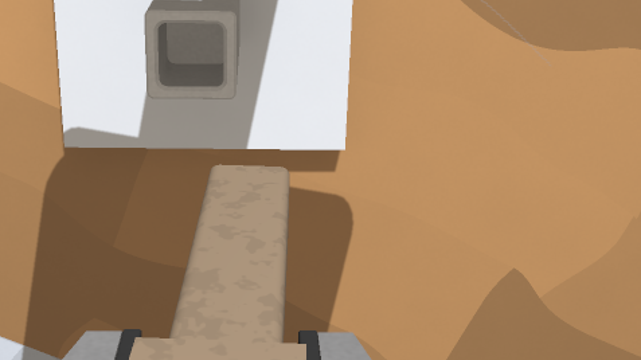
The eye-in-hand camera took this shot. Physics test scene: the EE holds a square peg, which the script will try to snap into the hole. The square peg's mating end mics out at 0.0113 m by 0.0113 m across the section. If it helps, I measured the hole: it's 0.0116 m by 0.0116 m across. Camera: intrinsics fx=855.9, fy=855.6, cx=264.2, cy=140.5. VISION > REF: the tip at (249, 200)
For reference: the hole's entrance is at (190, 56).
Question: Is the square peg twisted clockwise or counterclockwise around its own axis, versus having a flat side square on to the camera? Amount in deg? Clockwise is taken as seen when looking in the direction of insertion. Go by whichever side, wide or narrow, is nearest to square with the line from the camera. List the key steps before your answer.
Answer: Across its tip, its midline runs from (210, 199) to (289, 202)
Square to the camera, that would run from (210, 195) to (288, 206)
So it's rolled about 7° counterclockwise
Answer: counterclockwise, 7 deg
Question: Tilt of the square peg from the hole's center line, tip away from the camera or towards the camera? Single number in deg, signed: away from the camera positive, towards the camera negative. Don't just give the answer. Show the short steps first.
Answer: If it were straight, the square peg would be seen about 24° from end-on
It's seen about 27° from end-on
Its rear end leans 27 - 24 = 3° away from the camera, so its tip points towards the camera
Answer: -3
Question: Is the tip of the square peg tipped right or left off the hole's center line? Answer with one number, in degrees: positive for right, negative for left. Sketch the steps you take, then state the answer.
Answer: Tip at (249, 200)
30 mm back along its center line: (232, 323)
If it were straight, that would be at (247, 313)
The difference has a component of 13.2 px left
At about 9.0 px/mm, that's 13.2 / 9.0 = 1.5 mm
Its rear end leans asin(1.5 / 30) = 3° that way, so its tip points right
Answer: 3
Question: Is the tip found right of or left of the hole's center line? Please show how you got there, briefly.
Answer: Tip at (249, 200), hole at (190, 56)
Gap along the axis ≈ 35.0 mm
Pushed straight in, it lands at (250, 121)
Its miss has a component of 67.8 px right
Scale that way ≈ 5.59 px/mm
Offset = 67.8 / 5.59 = 12.1 mm
Answer: right
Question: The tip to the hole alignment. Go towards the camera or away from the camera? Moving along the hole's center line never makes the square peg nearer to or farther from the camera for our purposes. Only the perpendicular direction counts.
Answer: towards
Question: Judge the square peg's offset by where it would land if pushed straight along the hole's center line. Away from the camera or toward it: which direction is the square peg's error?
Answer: Away from the camera.
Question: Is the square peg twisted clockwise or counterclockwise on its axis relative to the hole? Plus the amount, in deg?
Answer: 0 deg
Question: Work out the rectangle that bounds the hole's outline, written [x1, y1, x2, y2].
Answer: [156, 23, 223, 88]
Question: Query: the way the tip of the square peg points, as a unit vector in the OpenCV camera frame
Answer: [0.05, -0.39, 0.92]
